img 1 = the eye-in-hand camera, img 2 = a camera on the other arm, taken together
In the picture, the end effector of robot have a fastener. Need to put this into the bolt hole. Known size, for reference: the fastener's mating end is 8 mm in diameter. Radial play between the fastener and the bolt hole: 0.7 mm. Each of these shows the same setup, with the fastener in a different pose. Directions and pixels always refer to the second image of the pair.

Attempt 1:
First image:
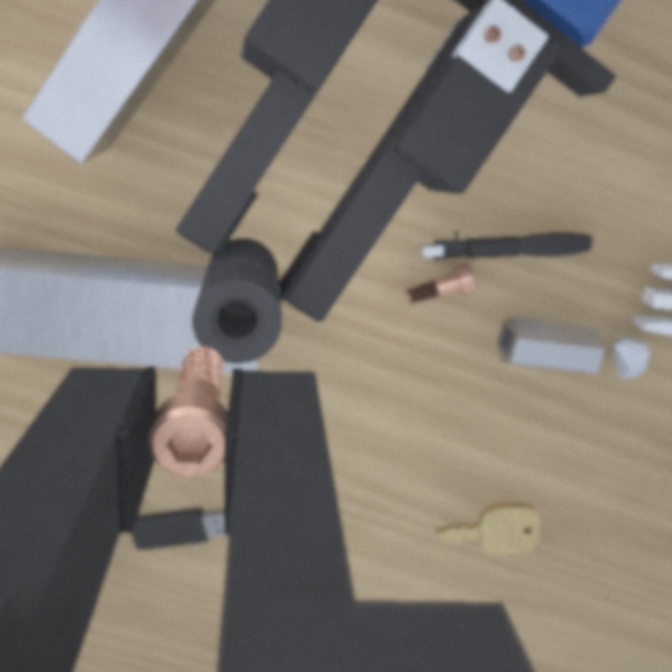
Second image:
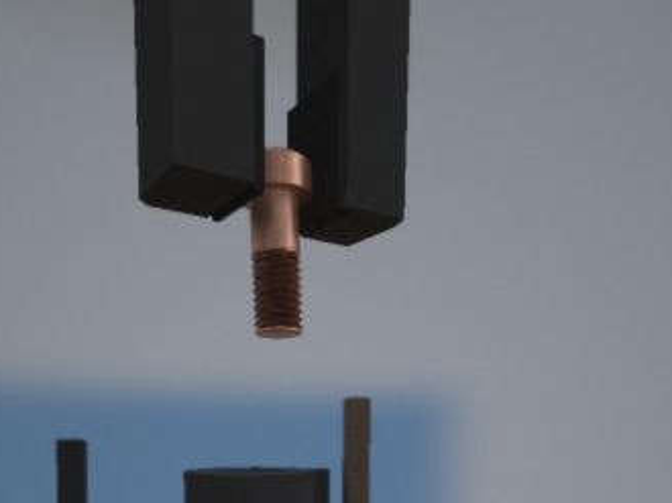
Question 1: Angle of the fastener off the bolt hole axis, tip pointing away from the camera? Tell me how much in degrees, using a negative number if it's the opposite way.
-1.4
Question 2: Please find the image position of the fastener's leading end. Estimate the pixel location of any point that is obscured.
(278, 334)

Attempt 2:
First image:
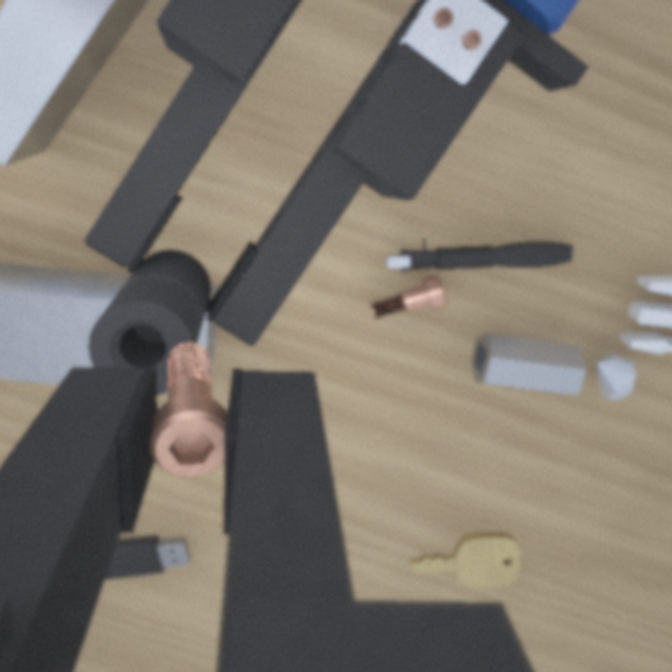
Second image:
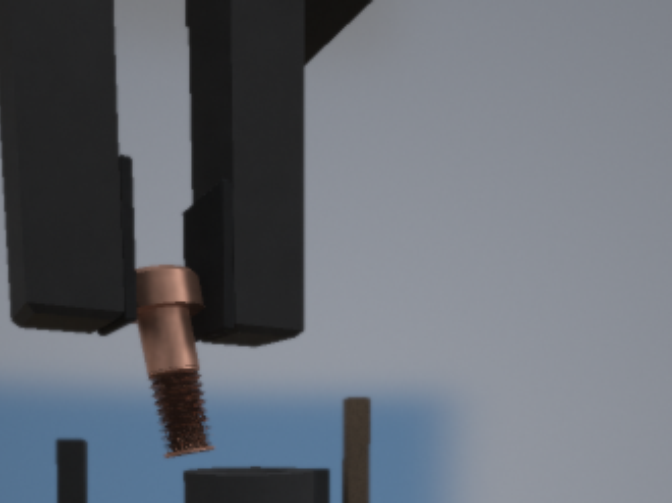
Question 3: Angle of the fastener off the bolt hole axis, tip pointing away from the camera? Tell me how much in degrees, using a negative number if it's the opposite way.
-2.2
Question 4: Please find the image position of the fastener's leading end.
(190, 453)

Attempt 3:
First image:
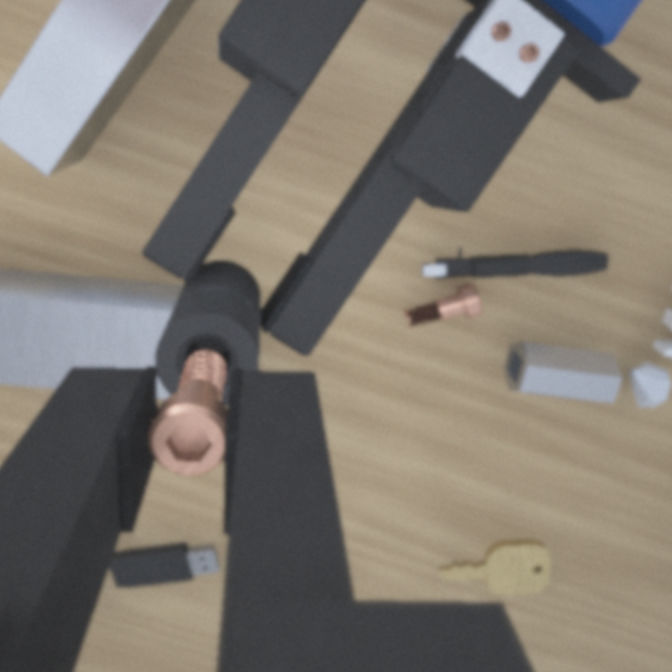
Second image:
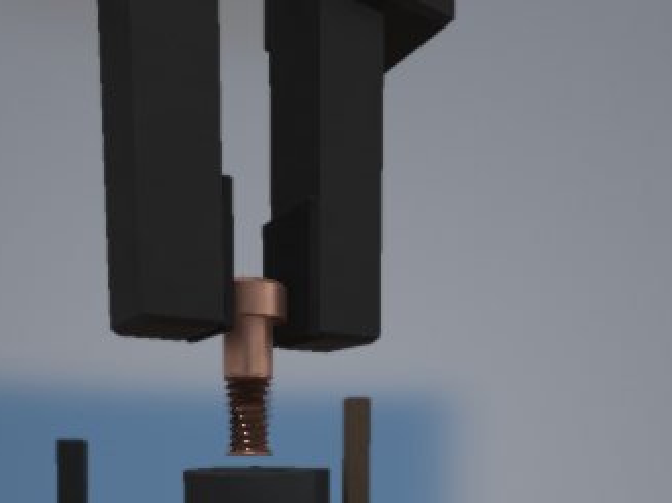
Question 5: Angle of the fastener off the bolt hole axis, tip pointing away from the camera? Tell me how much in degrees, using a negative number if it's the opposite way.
0.0
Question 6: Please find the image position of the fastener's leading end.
(249, 455)

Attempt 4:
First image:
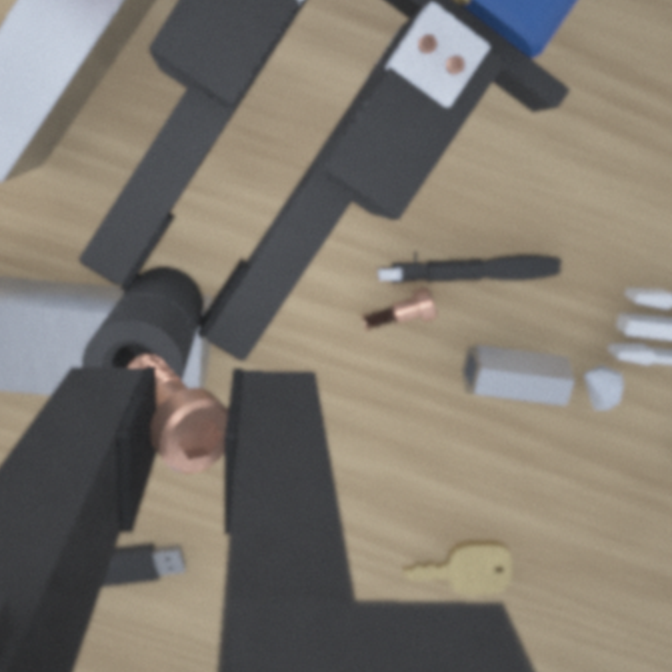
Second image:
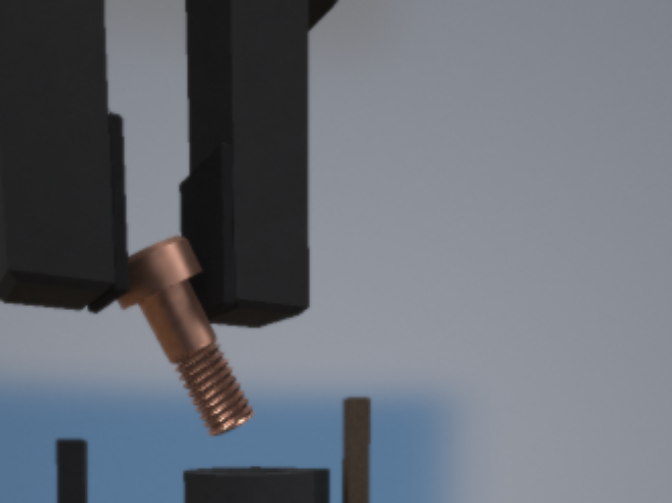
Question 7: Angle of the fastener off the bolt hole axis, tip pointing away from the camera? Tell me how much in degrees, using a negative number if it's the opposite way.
14.2
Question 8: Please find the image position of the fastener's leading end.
(232, 424)
